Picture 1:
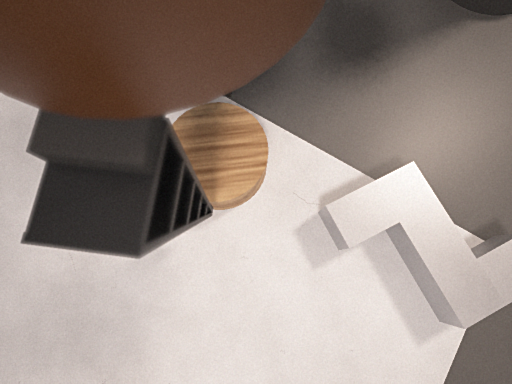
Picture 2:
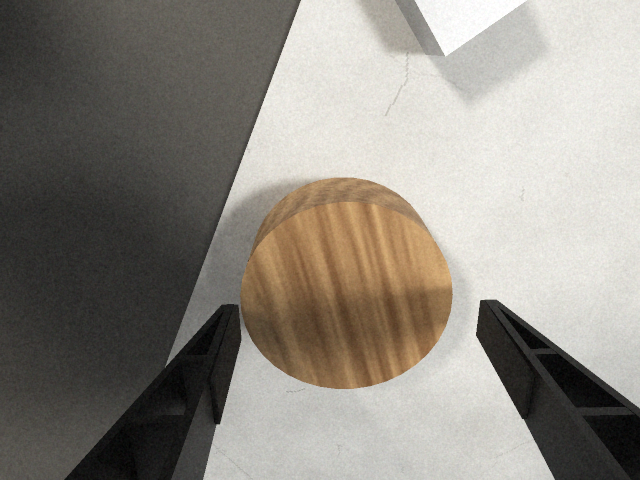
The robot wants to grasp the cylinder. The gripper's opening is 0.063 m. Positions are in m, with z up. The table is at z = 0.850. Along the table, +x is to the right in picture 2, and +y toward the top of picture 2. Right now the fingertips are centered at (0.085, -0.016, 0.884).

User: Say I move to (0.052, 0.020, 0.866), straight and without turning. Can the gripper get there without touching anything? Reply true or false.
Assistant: false
